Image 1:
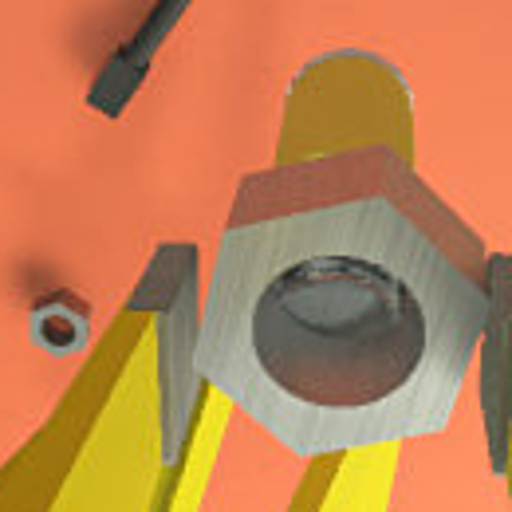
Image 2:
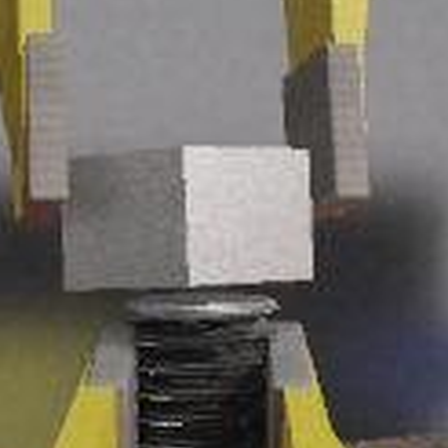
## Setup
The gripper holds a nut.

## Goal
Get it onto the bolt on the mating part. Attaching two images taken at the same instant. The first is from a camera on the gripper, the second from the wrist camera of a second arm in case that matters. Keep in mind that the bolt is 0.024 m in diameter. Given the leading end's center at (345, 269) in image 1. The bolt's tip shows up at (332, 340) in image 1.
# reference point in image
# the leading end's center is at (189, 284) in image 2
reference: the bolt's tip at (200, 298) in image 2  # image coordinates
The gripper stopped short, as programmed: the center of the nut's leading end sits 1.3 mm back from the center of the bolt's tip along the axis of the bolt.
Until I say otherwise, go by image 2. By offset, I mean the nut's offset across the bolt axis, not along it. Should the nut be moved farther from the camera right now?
No
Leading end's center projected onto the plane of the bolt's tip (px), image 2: (189, 291)
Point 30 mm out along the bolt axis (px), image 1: (324, 455)

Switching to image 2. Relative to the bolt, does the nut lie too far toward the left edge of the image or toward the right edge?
It lies too far toward the left edge.

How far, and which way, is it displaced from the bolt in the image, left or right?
1.8 mm left
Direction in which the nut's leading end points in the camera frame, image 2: [0.04, 0.99, 0.11]
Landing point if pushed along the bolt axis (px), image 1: (345, 265)
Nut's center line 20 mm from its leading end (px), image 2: (183, 162)
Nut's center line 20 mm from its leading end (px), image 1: (338, 333)

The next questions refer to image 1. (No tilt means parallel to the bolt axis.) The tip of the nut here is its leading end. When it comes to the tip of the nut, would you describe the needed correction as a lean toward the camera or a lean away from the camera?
Toward

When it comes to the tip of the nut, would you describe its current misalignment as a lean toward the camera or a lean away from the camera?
Away
